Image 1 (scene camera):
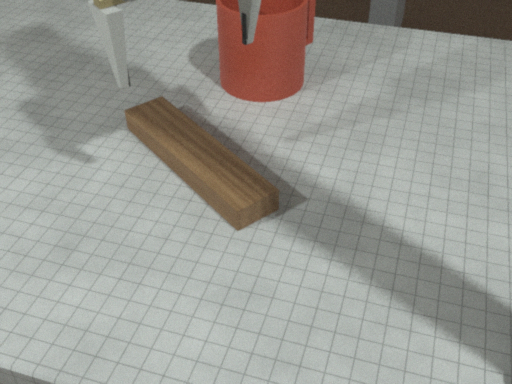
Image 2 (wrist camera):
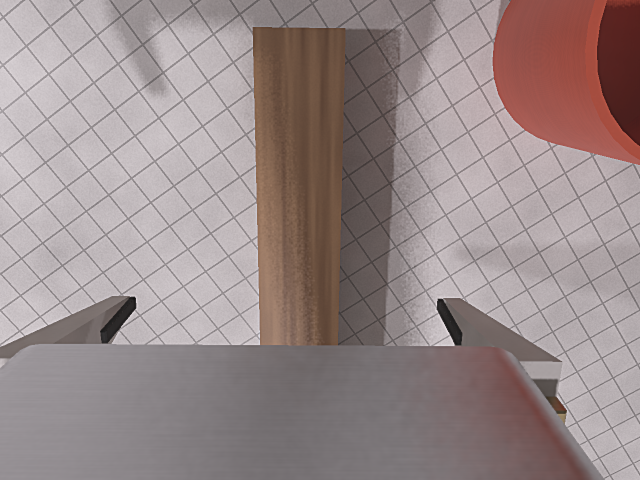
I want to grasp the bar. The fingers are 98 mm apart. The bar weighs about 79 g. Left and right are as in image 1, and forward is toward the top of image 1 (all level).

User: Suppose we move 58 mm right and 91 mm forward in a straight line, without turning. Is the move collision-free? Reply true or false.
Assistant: true
